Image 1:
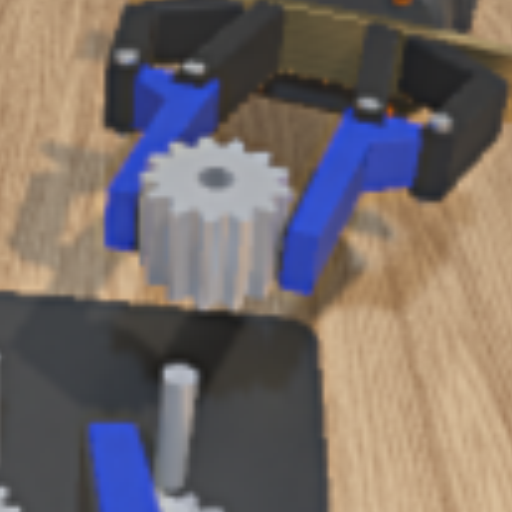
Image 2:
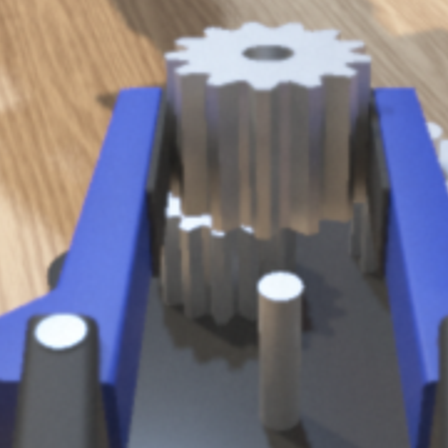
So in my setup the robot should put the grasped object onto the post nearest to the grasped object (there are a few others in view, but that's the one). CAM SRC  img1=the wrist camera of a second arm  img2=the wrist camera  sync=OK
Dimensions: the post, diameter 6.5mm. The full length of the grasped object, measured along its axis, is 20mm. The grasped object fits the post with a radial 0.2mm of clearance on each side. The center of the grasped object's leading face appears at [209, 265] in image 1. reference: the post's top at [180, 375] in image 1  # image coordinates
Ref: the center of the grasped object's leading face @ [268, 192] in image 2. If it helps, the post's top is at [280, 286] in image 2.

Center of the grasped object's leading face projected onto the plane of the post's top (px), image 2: [269, 316]
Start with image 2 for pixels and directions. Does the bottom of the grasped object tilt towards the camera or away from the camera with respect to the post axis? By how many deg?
Towards, 7°
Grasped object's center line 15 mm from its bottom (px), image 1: [214, 200]
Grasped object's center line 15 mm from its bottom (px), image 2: [268, 87]
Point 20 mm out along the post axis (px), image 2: [280, 172]
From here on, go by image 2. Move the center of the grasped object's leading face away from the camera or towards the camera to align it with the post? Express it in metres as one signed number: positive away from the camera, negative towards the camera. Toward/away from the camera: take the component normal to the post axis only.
0.007
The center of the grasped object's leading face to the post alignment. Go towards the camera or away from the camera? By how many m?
Away, 0.007 m
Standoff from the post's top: 0.021 m
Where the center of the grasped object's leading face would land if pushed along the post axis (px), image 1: [199, 357]
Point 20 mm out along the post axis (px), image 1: [189, 288]
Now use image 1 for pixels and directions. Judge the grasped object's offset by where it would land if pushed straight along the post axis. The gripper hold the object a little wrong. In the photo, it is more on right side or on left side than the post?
Right side
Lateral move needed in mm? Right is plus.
-3 mm
